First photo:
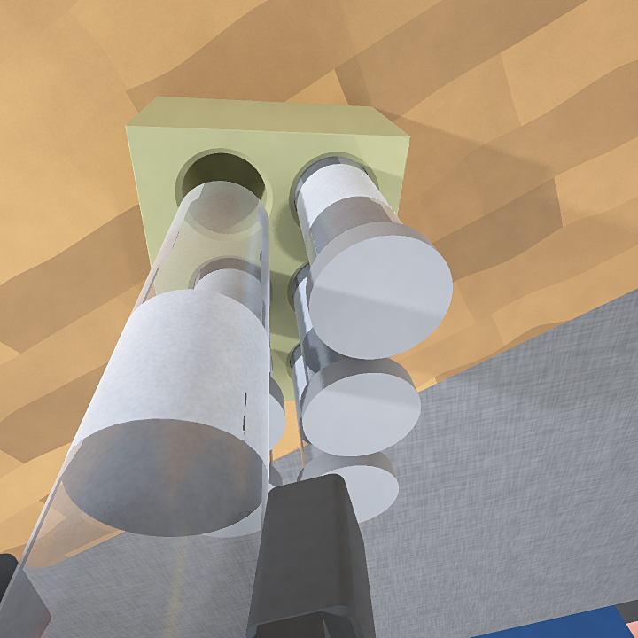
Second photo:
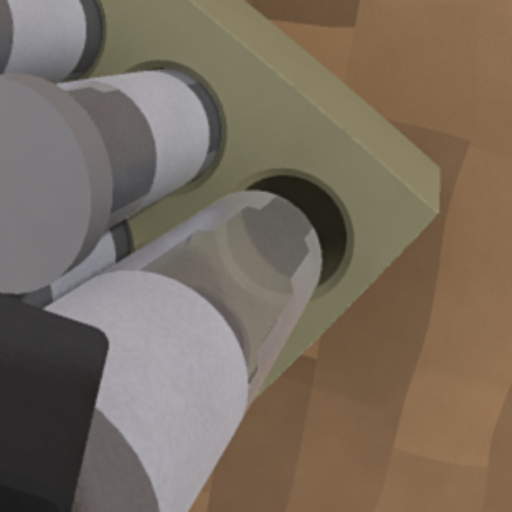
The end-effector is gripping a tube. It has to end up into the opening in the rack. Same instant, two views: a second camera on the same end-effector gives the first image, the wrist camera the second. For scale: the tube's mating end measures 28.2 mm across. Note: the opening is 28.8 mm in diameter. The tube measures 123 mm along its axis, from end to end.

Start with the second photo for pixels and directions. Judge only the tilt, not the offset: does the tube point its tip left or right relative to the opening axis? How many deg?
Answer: Left, 1°
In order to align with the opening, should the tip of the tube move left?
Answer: No
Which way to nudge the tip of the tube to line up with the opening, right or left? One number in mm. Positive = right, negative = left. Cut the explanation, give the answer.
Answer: +2
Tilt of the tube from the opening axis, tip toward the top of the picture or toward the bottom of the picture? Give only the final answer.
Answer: Down
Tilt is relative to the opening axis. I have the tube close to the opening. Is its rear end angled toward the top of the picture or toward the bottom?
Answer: Top
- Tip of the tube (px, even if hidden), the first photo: [224, 224]
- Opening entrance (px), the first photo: [224, 197]
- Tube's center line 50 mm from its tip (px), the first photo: [205, 317]
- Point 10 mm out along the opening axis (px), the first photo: [223, 208]
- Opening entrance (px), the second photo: [283, 238]
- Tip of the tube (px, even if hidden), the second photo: [255, 256]
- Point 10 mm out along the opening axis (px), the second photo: [273, 250]
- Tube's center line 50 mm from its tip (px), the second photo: [172, 344]
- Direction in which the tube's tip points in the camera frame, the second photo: [0.29, -0.18, 0.94]
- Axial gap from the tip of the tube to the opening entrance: 18 mm
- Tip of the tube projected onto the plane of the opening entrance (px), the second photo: [275, 233]
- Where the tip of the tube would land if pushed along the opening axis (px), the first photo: [226, 203]
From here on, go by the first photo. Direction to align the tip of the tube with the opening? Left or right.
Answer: Left
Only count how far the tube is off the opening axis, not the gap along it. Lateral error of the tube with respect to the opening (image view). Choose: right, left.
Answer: Right
